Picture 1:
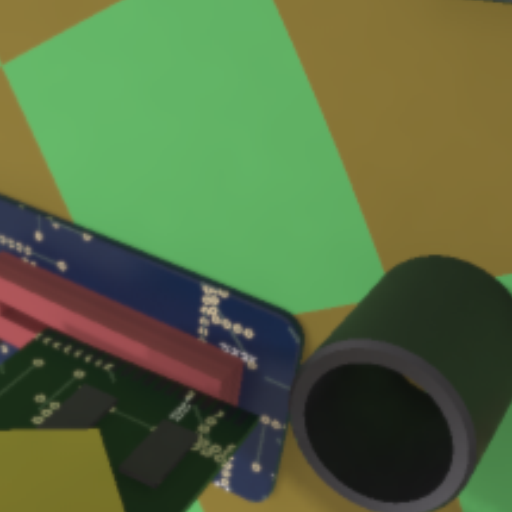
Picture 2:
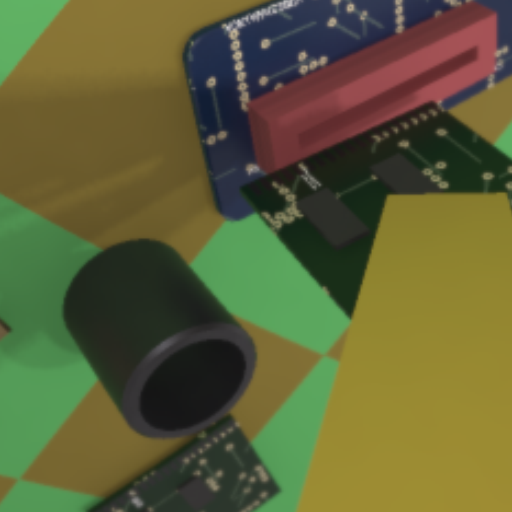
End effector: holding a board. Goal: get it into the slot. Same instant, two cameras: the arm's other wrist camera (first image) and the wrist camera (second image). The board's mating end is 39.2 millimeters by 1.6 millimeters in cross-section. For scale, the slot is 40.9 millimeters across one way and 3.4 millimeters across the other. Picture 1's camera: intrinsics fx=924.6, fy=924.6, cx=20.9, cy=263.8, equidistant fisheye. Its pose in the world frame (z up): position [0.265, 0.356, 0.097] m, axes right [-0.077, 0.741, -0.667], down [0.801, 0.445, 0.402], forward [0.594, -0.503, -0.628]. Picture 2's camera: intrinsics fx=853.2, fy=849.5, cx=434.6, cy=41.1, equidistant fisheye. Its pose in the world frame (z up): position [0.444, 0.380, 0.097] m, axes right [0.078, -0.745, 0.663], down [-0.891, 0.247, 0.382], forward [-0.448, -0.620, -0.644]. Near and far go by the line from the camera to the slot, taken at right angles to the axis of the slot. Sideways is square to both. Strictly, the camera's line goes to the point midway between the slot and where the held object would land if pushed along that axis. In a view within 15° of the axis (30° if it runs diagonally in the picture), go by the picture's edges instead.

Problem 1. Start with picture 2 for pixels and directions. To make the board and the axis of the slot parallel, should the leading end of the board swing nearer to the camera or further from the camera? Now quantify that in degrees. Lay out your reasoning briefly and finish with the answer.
If it were straight, the board would be seen about 48° from end-on
It's seen about 46° from end-on
Its rear end leans 48 - 46 = 2° nearer to the camera, so its leading end points further from the camera
So: nearer, 2°
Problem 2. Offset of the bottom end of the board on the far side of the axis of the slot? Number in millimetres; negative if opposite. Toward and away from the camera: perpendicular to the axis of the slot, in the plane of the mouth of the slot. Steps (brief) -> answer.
Picture 2: leading end at (340, 144), slot at (394, 94)
Picture 1: leading end at (148, 372), slot at (87, 352)
Let g be the gap along the axis, d the offset away from picture 2's camera, and s the offset downward in picture 2
s ≈ 12.6 mm
In picture 2 it looks -2.9 mm out along the axis: 0.76 g + 0.65 d - 0.04 s = -2.9
In picture 1 it looks 8.4 mm across the axis (down is positive): -0.97 d + 0.23 s = 8.4
Solving: g = 1.7 mm, d = -5.7 mm
So: -5.7
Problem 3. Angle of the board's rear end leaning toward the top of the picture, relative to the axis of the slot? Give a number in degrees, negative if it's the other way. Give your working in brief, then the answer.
Leading end at (340, 144)
10 mm back along its center line: (372, 174)
If it were straight, that would be at (376, 172)
The difference has a component of 3.3 px toward the bottom of the picture
At about 6.09 px/mm, that's 3.3 / 6.09 = 0.5 mm
Its rear end leans asin(0.5 / 10) = 3° that way, so its leading end points toward the top of the picture
So: -3
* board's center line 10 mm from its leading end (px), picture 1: (114, 406)
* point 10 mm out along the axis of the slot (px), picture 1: (48, 380)
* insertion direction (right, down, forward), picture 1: [0.67, -0.40, 0.63]
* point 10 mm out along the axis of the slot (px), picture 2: (431, 119)
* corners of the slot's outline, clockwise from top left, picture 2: (297, 134), (477, 44), (477, 59), (300, 150)
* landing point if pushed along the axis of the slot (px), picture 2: (334, 140)
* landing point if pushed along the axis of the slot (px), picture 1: (154, 367)
